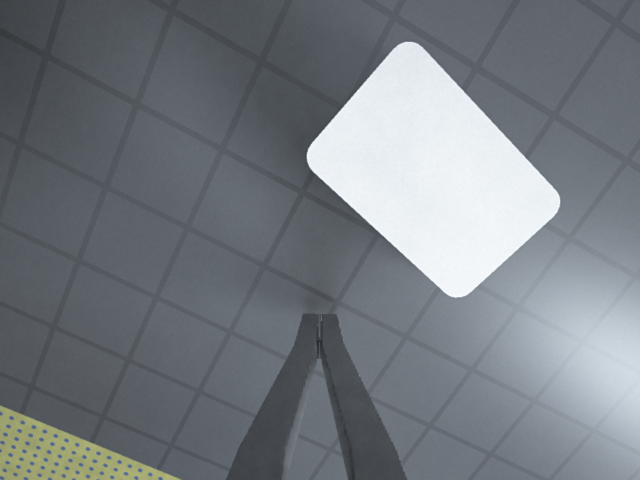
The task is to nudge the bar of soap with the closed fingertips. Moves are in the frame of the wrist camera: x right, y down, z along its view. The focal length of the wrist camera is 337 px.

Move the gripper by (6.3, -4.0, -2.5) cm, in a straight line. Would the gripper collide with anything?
Yes.

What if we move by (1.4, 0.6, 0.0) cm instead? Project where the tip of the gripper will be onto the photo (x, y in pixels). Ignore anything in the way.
(347, 333)

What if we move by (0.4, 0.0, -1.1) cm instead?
(328, 327)
